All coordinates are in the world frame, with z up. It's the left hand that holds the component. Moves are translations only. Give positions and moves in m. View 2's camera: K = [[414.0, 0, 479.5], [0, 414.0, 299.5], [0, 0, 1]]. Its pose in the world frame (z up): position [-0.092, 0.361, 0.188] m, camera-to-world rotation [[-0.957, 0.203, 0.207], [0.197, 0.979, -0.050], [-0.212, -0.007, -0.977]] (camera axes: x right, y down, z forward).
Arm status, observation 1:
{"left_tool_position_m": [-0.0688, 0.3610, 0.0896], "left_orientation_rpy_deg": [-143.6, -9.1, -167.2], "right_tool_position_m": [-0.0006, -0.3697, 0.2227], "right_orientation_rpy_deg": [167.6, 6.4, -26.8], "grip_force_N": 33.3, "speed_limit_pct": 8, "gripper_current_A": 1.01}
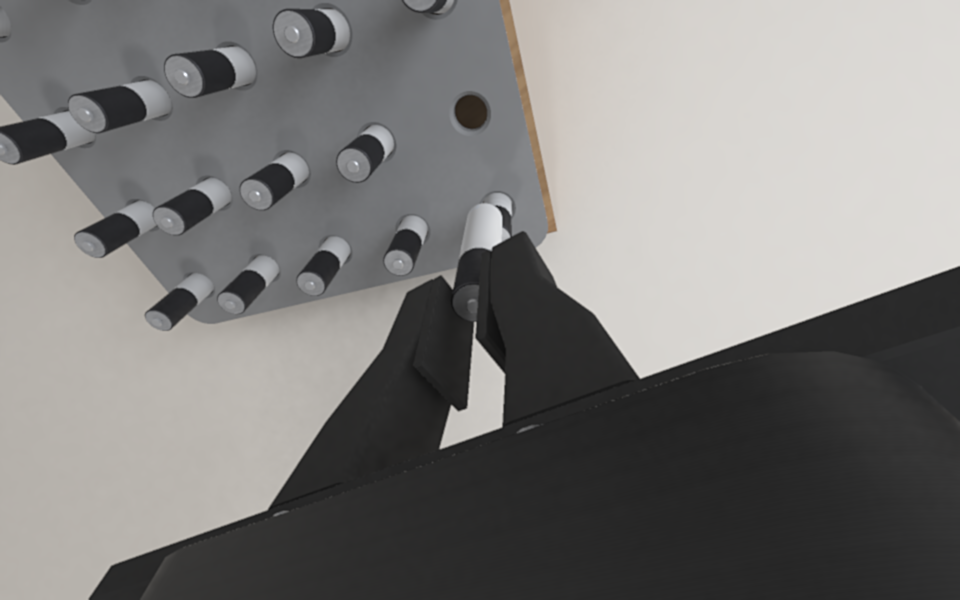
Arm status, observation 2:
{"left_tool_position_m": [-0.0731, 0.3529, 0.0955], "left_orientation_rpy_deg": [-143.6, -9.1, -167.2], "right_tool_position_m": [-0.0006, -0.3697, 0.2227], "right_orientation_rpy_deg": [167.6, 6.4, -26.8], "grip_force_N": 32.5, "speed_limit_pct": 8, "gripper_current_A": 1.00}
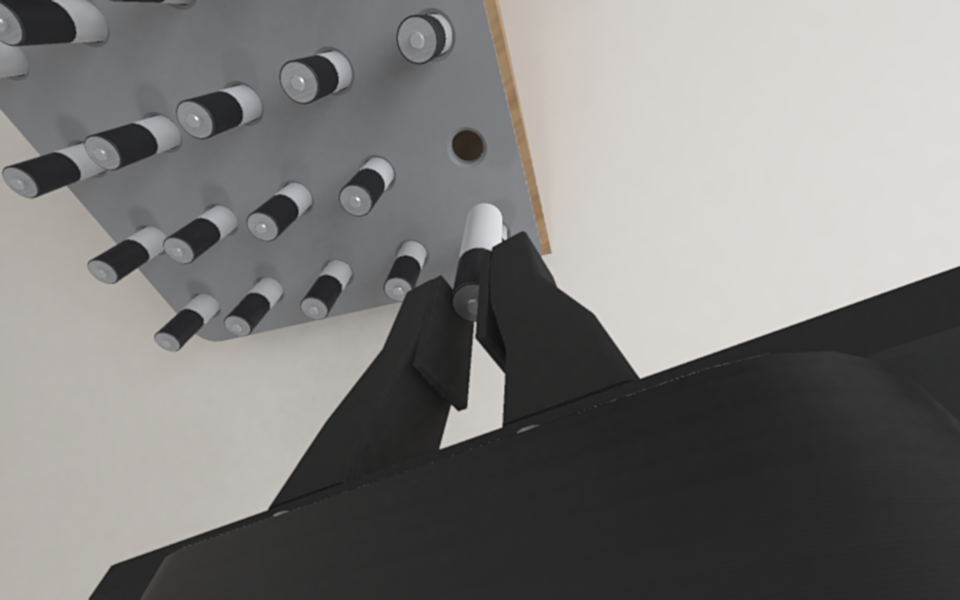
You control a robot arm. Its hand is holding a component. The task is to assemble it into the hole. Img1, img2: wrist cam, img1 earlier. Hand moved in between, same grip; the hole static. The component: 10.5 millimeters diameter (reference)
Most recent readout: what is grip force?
32.5 N
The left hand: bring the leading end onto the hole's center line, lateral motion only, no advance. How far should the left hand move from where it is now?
[0.0035, -0.0120, 0.0087]
